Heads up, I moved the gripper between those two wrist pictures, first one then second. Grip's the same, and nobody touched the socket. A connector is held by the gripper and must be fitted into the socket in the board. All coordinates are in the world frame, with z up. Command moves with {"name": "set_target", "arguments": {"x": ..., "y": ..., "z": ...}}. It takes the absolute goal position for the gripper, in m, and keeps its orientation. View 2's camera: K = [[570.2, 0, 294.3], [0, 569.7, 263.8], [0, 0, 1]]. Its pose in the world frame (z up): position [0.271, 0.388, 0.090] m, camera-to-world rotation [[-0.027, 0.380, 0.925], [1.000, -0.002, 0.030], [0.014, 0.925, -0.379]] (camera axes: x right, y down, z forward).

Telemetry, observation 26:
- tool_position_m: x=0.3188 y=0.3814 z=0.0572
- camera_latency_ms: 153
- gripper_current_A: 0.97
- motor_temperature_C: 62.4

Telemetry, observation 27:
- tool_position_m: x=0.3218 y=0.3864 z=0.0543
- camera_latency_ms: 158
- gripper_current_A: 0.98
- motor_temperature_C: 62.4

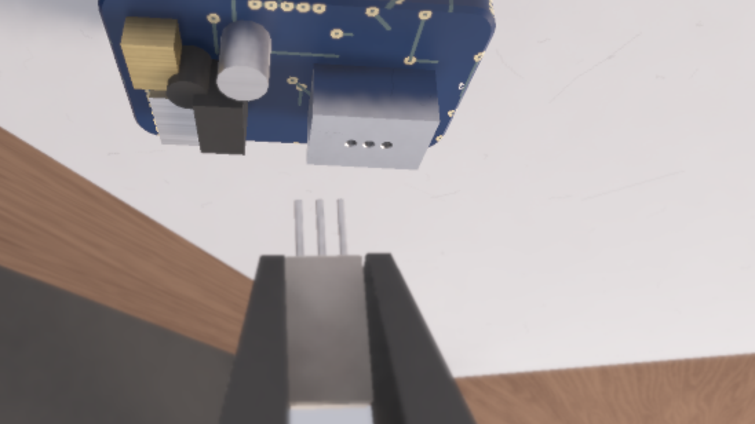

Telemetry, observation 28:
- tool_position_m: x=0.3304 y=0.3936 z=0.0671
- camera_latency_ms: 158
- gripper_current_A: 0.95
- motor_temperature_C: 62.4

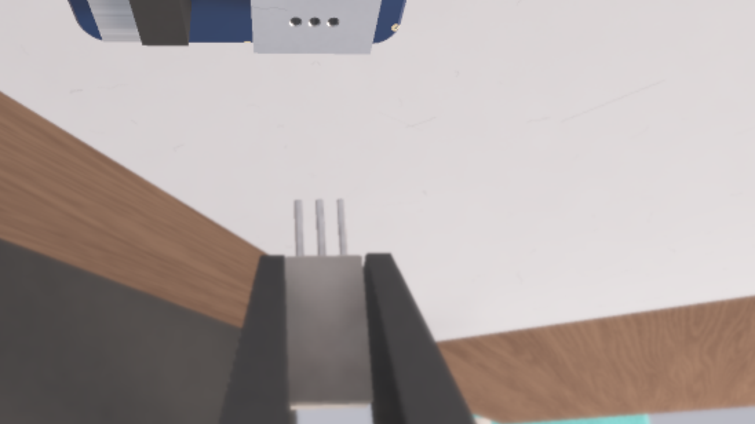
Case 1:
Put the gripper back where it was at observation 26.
{"name": "set_target", "arguments": {"x": 0.3188, "y": 0.3814, "z": 0.0572}}

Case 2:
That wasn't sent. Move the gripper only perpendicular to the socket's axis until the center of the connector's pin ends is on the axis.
{"name": "set_target", "arguments": {"x": 0.3292, "y": 0.3937, "z": 0.0671}}

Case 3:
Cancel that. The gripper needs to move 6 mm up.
{"name": "set_target", "arguments": {"x": 0.3304, "y": 0.3936, "z": 0.0731}}
